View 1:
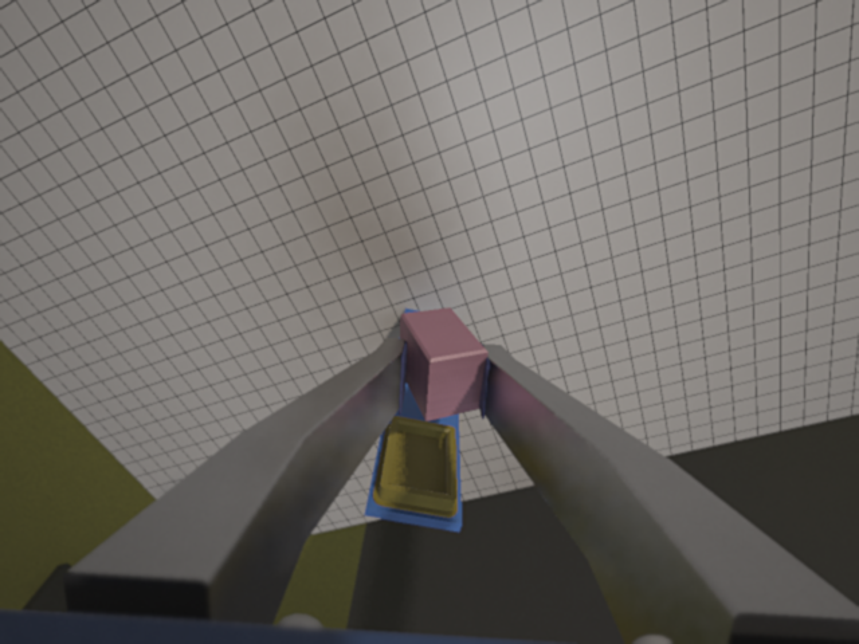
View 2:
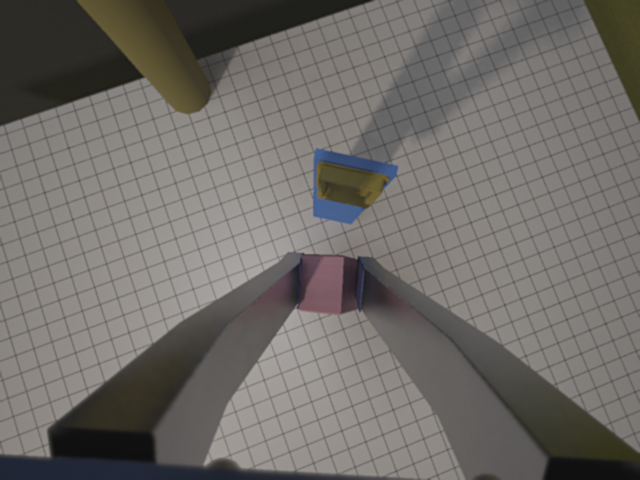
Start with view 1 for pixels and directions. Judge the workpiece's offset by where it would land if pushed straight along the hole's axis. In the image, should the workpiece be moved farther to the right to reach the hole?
Yes

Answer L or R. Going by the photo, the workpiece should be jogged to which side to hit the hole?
R

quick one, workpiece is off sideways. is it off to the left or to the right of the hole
to the left

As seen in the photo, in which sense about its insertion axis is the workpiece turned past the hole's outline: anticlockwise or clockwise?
anticlockwise

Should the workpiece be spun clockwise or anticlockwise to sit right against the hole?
clockwise

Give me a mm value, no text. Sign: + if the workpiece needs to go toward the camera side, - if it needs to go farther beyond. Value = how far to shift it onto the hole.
3.6

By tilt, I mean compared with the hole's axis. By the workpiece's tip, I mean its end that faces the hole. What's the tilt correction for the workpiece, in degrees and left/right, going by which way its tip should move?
8° left

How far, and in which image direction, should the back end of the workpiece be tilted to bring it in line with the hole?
8° to the right

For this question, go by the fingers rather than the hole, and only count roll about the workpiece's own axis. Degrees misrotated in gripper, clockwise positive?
-22°

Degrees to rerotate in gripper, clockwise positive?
+22°

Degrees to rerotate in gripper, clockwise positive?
+22°

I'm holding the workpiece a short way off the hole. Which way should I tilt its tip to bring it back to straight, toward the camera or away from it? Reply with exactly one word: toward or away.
toward
